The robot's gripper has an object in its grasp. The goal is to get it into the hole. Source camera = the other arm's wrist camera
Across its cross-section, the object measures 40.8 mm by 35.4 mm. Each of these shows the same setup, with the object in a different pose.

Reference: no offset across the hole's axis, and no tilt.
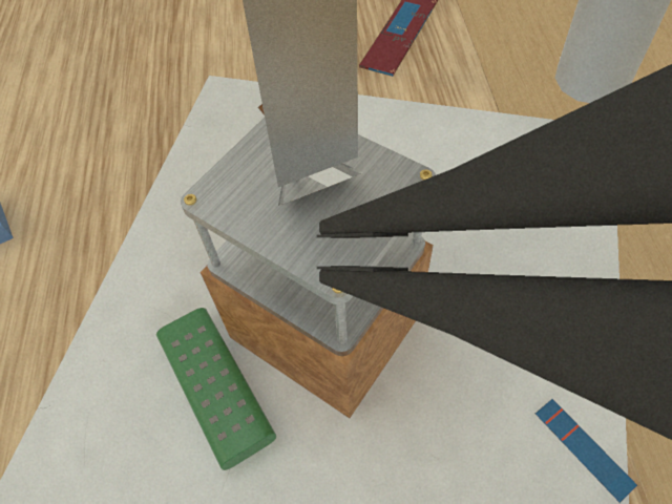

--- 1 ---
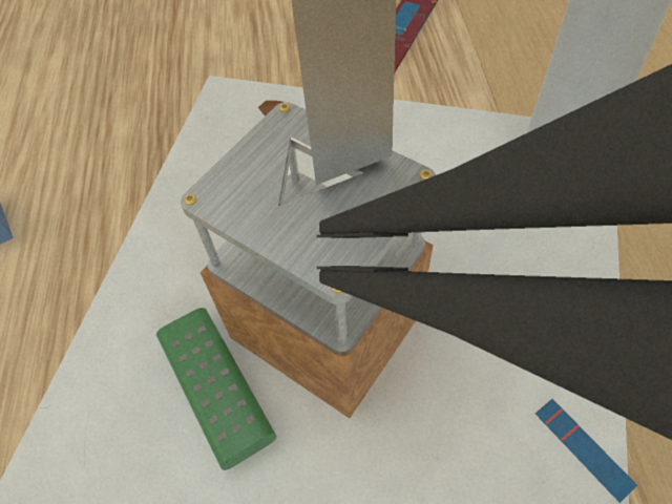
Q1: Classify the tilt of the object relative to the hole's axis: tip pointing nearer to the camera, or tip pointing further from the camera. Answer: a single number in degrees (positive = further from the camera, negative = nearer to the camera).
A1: -3
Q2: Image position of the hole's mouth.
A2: [310, 171]
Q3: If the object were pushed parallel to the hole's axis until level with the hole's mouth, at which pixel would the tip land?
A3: [344, 159]

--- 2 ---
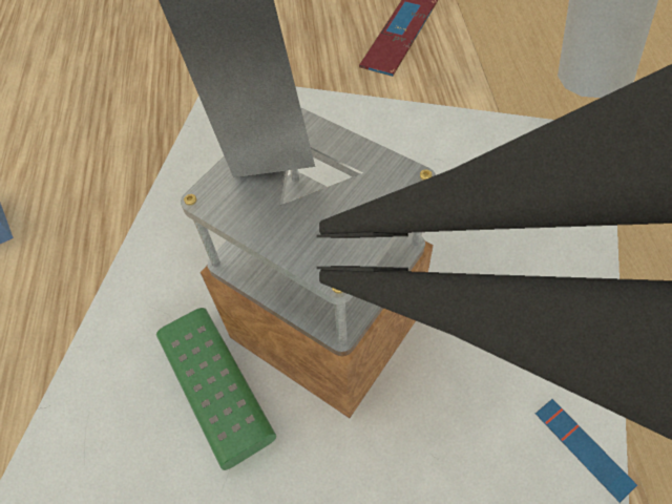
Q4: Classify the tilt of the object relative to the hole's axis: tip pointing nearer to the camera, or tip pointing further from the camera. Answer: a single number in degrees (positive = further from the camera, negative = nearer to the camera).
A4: -4
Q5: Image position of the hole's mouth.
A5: [310, 171]
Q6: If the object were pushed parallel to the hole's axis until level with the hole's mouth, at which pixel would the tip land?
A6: [275, 158]

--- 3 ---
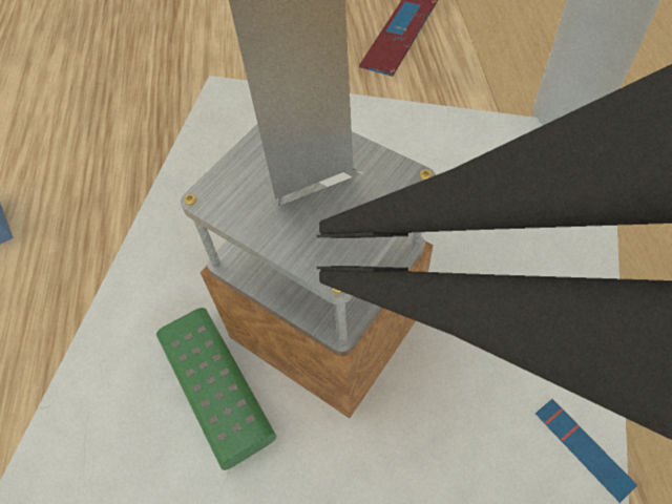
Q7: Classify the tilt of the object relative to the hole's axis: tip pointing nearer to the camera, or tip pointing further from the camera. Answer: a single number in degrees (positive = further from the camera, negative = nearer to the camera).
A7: 0
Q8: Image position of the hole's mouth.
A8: [310, 171]
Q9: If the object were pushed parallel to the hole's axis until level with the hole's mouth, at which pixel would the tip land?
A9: [305, 171]
